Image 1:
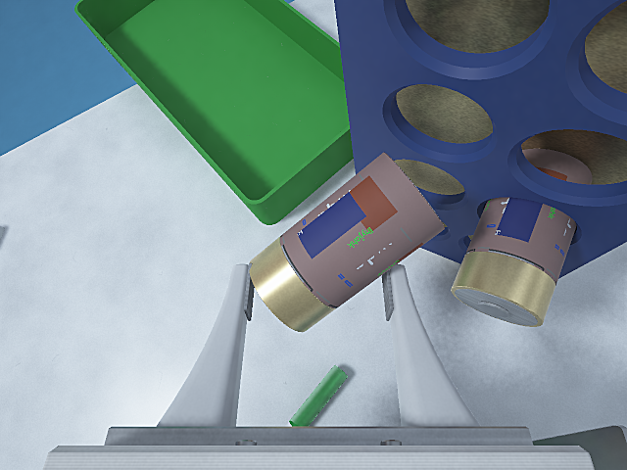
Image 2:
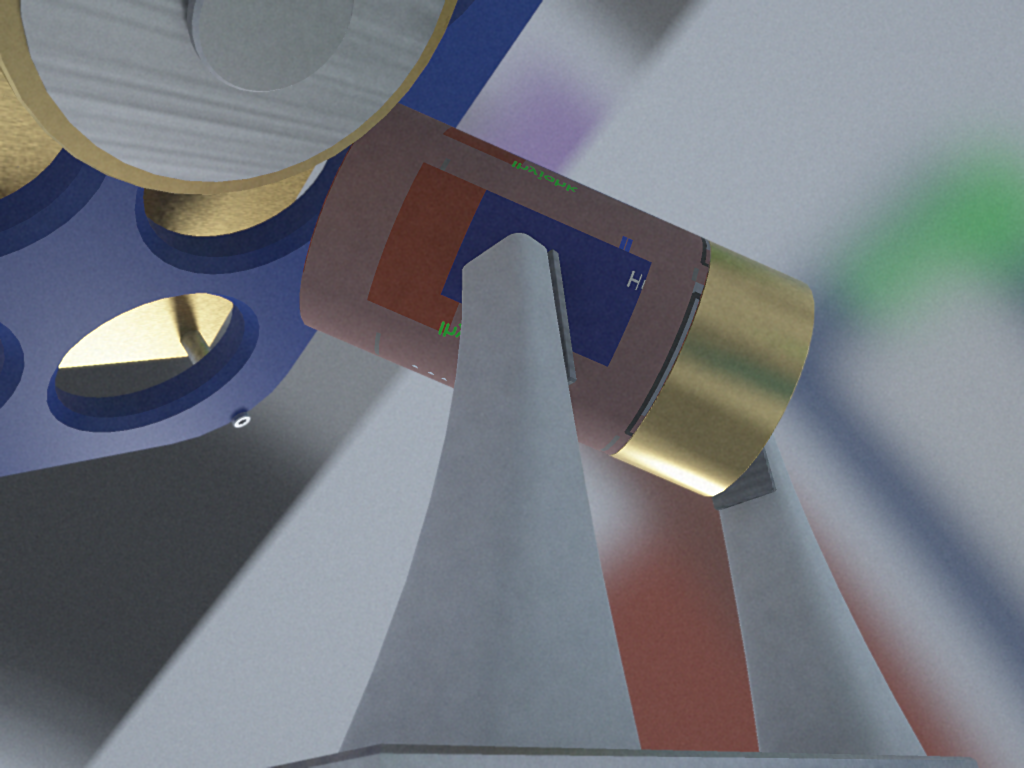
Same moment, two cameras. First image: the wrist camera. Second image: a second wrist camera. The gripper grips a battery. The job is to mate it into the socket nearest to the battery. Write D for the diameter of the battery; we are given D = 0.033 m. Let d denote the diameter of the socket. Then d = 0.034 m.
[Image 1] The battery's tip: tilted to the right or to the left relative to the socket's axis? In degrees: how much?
Right, 27.7 deg

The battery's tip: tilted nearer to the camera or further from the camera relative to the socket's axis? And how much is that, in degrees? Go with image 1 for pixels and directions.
Nearer, 21.7 deg

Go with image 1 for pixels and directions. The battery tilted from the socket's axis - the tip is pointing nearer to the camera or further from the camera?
Nearer

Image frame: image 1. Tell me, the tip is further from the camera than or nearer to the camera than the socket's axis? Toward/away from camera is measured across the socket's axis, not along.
Further

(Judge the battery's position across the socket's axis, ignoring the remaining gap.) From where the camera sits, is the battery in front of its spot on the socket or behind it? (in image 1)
behind

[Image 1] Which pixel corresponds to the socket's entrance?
[436, 127]

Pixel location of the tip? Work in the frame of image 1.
[414, 189]

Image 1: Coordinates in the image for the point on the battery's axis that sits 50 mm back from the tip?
[302, 276]

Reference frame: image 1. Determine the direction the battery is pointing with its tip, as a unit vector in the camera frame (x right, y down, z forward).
[0.77, -0.61, -0.20]

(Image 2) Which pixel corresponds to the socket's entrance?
[261, 186]

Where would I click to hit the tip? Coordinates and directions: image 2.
[352, 216]

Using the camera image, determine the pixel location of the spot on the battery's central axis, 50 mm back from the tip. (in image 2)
[678, 358]

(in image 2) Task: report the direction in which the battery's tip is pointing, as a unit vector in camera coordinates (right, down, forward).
[-0.92, -0.39, -0.04]

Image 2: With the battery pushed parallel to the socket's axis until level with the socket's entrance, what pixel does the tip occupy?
[287, 130]

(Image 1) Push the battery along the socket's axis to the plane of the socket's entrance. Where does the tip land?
[434, 146]
